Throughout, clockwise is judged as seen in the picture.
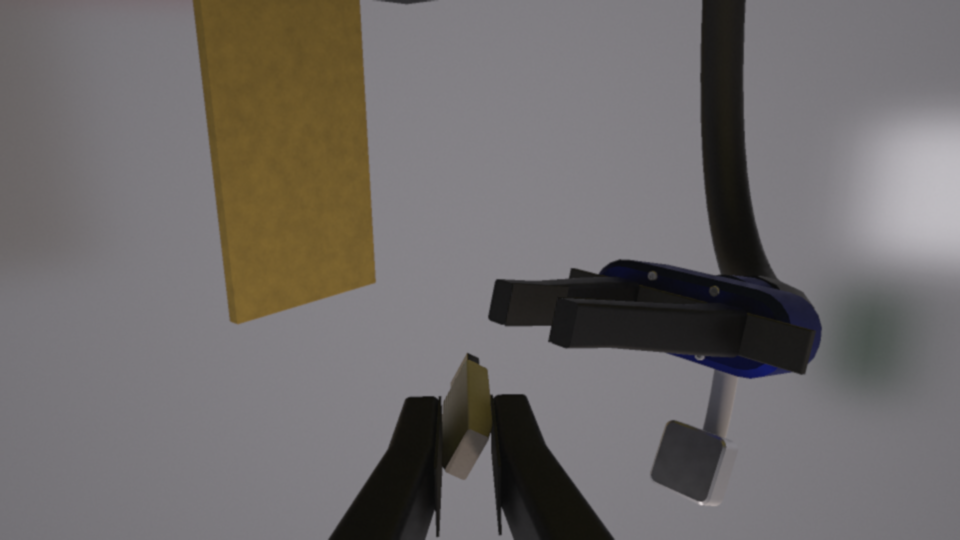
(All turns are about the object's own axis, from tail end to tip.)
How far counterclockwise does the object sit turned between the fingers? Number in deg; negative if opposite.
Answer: -28
